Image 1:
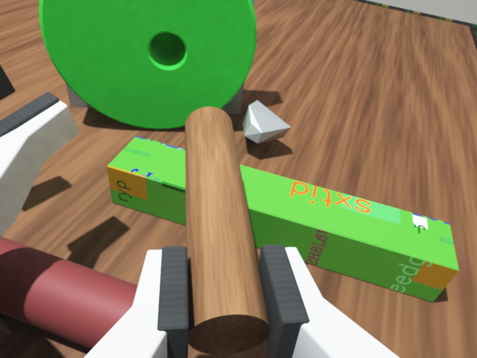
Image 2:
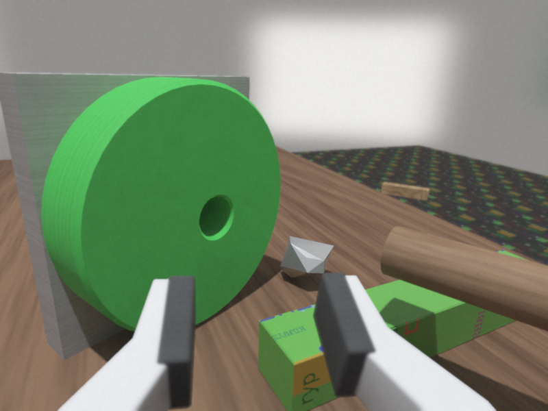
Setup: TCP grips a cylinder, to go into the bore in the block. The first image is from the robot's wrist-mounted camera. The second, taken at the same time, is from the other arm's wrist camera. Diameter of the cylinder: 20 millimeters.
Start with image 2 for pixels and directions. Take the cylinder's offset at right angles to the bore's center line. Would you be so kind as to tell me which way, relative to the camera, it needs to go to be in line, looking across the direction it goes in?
Toward the camera

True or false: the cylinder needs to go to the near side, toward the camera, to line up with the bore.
True

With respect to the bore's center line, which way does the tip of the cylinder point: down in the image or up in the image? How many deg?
0.0°

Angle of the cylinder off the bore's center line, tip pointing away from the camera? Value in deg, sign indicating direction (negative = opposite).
0.0

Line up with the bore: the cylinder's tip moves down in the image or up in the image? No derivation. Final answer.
down

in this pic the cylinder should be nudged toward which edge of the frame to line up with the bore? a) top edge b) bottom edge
b
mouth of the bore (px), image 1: (167, 51)
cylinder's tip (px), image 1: (208, 127)
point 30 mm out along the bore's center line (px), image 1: (165, 75)
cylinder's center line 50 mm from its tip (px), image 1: (217, 214)
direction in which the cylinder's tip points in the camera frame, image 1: [-0.11, -0.66, 0.74]
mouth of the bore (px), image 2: (217, 217)
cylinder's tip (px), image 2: (391, 250)
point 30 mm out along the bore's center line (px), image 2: (265, 234)
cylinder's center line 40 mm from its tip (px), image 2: (505, 285)
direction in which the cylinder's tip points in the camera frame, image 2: [-0.78, -0.23, 0.59]
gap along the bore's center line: 79.2 mm
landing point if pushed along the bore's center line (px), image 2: (244, 205)
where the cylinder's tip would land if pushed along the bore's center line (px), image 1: (201, 51)
